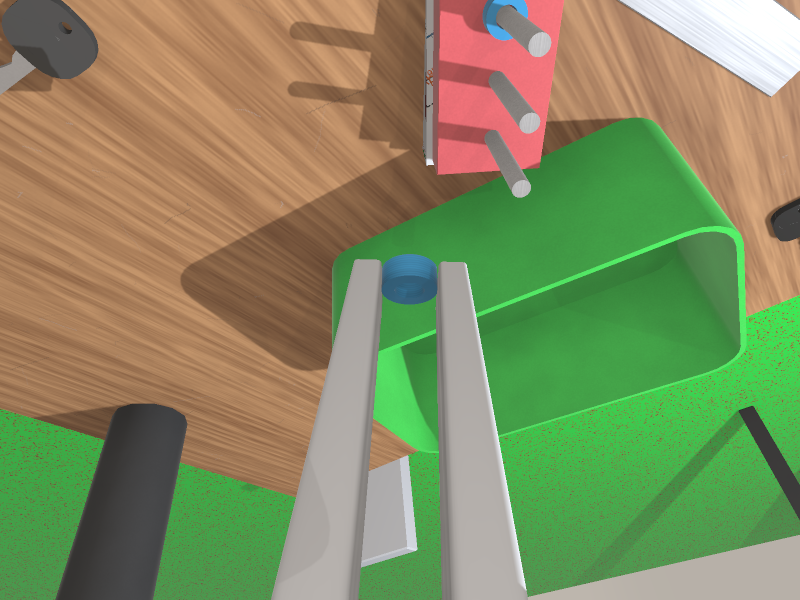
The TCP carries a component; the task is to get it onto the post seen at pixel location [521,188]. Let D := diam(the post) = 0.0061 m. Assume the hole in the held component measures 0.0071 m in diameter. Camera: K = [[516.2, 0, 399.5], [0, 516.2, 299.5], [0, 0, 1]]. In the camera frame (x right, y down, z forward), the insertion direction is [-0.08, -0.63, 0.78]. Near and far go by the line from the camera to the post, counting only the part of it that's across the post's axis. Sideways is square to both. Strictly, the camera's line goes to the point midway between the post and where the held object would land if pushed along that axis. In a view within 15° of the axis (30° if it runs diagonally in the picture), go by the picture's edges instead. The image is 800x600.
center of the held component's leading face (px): (409, 269)
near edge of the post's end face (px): (519, 180)
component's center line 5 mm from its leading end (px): (409, 286)
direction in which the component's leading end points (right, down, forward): [0.01, -0.87, 0.50]
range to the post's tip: 17.0 cm
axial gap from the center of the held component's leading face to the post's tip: 43 mm
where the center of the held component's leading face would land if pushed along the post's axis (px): (396, 189)
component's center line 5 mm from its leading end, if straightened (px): (411, 281)
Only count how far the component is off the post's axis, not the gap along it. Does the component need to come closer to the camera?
No.
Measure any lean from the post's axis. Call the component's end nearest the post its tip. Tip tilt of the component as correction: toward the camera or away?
As correction, the tip should be tilted 18° away from the camera.
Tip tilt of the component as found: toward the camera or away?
As found, the tip is tilted 18° toward the camera.
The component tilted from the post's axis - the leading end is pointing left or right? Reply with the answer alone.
right
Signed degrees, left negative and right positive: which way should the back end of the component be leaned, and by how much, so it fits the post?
+12°
